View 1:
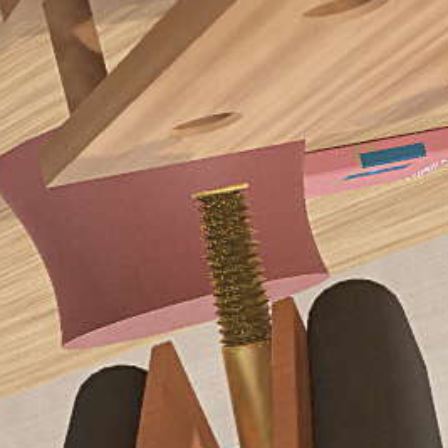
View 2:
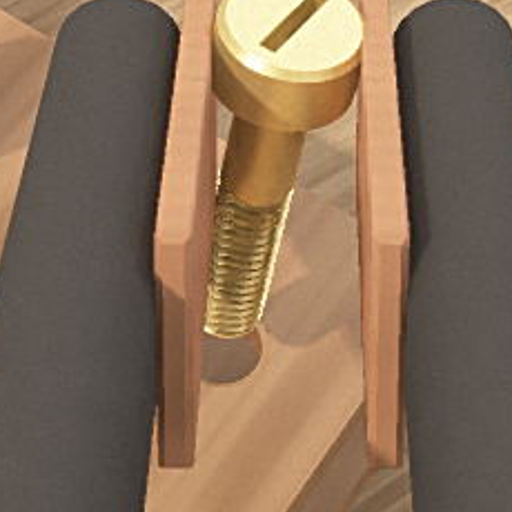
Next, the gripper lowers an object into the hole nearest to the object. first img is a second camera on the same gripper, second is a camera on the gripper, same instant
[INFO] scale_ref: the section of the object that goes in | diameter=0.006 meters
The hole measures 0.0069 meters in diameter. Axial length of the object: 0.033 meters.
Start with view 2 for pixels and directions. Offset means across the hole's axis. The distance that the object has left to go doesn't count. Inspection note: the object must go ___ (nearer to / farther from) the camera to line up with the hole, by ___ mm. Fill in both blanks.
Farther from, 1.0 mm
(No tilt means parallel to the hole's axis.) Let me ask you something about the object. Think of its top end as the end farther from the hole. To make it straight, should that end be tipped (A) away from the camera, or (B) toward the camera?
B
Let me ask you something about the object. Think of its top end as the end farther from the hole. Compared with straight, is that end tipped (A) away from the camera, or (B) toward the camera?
A
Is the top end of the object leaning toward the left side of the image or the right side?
Right side
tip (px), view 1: [219, 187]
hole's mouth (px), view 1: [204, 125]
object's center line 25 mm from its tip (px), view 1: [266, 431]
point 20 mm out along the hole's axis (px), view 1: [254, 315]
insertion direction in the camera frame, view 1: [-0.26, -0.95, 0.17]
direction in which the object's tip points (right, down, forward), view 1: [-0.19, -0.98, -0.01]
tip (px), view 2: [225, 311]
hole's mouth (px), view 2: [222, 342]
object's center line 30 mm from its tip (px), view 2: [288, 46]
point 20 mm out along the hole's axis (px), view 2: [234, 212]
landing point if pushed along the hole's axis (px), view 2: [221, 352]
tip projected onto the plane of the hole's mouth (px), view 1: [202, 124]
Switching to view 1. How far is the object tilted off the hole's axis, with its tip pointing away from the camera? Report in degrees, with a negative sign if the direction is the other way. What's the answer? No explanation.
-10
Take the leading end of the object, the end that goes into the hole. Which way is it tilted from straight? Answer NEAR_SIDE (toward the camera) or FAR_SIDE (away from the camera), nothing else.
NEAR_SIDE
